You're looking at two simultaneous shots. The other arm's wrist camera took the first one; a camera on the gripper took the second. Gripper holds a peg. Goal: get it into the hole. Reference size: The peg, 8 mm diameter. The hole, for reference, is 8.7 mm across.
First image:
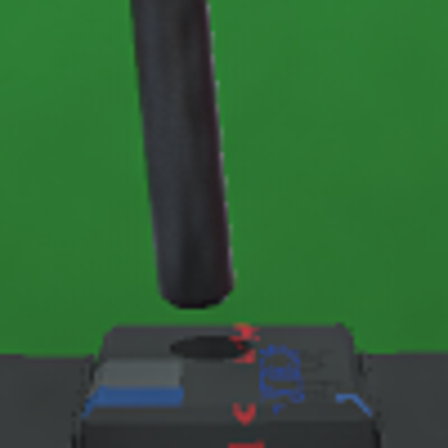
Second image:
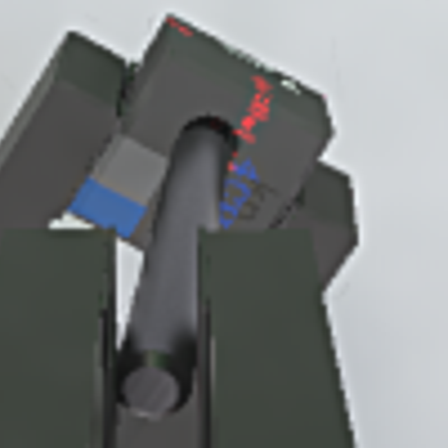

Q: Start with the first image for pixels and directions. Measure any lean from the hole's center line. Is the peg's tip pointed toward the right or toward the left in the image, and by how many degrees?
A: Toward the right, 4°

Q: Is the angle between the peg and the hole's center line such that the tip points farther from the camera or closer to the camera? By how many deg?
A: farther, 3°

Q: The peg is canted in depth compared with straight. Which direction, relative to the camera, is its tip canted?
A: Away from the camera
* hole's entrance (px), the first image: (211, 347)
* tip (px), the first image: (197, 301)
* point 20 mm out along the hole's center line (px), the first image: (208, 163)
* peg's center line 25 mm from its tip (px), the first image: (175, 69)
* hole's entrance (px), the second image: (208, 143)
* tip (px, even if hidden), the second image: (201, 151)
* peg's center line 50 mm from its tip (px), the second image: (168, 305)
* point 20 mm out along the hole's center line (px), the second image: (211, 195)
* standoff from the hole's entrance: 5.1 mm
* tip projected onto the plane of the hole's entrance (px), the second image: (200, 139)
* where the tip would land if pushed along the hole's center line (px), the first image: (198, 347)
